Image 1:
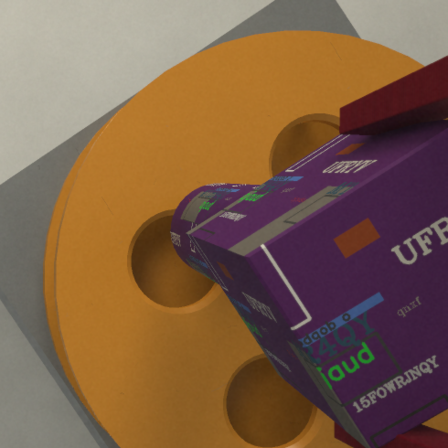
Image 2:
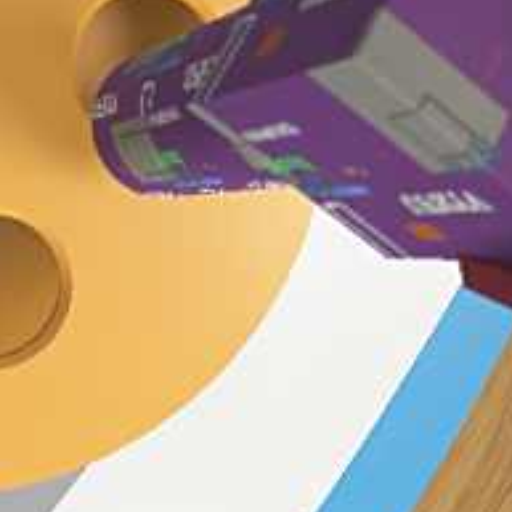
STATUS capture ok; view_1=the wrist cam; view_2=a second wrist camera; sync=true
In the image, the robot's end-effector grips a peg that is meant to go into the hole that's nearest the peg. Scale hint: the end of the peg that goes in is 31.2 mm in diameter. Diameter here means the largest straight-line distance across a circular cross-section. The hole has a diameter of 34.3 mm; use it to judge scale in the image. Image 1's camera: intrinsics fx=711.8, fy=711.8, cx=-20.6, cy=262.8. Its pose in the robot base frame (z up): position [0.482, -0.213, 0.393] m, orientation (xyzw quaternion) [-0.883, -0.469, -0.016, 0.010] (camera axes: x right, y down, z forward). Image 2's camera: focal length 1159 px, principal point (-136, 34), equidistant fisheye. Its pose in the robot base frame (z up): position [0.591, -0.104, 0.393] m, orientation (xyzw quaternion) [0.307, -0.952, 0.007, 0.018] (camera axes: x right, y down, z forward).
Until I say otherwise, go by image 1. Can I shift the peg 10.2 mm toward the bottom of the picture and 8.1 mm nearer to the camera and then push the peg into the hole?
Not yet. Swing the peg's back end 7° toward the top of the picture and 7° further from the camera, pivoting on its tip. Then make that move, and push it straight in.
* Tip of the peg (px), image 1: (217, 229)
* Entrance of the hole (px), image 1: (179, 261)
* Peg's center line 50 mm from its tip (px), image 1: (263, 243)
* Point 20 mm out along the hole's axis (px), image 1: (198, 261)
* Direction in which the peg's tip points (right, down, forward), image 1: [0.08, -0.12, 0.99]
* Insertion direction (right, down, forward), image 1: [-0.04, 0.00, 1.00]
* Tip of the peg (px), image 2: (160, 124)
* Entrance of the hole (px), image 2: (150, 62)
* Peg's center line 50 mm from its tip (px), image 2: (260, 98)
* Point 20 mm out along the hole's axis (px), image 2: (177, 64)
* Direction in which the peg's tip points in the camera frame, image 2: [-0.11, 0.16, 0.98]
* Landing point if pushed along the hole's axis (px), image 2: (137, 118)
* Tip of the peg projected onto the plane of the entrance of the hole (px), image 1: (198, 231)
